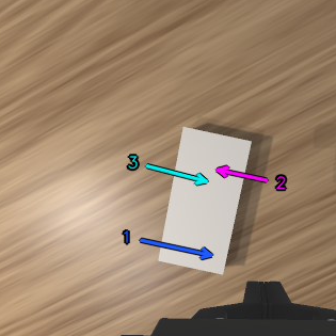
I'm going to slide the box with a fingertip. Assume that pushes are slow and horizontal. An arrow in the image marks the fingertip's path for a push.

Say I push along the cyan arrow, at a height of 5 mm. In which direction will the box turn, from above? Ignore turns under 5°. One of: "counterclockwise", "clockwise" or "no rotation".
clockwise

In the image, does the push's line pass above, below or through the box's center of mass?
Above it

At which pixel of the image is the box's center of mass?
(205, 201)

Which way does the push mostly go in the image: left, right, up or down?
right

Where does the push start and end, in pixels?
From (147, 166) to (205, 181)
